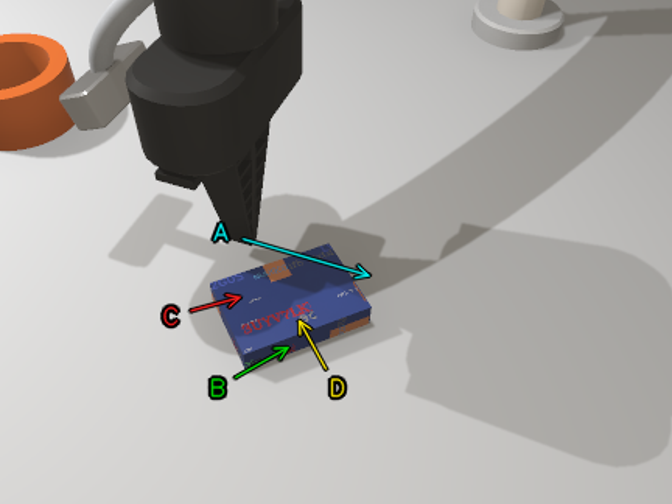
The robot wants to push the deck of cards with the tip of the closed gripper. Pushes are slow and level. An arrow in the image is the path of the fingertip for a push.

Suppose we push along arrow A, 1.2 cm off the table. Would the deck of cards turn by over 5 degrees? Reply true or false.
true
